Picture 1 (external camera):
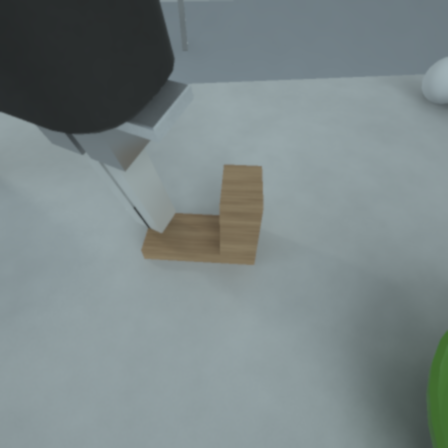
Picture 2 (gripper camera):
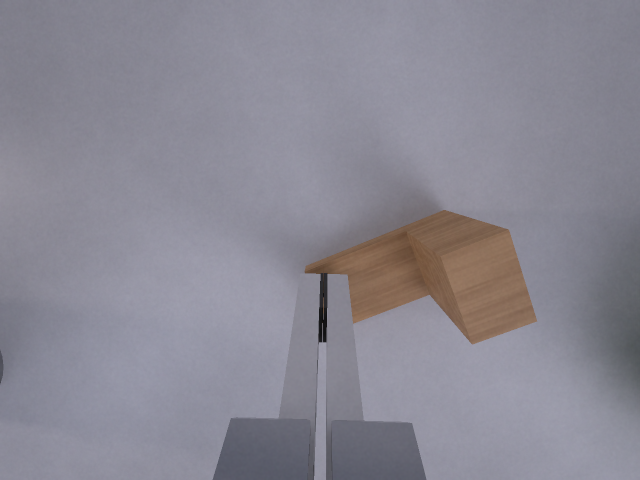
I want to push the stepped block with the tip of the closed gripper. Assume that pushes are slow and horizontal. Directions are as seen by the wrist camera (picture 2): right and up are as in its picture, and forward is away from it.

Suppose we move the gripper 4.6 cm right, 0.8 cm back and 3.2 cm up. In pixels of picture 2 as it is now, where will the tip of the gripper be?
(426, 221)

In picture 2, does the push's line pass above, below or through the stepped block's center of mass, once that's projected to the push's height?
Above it

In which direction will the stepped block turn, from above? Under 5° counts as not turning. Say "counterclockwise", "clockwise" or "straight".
clockwise
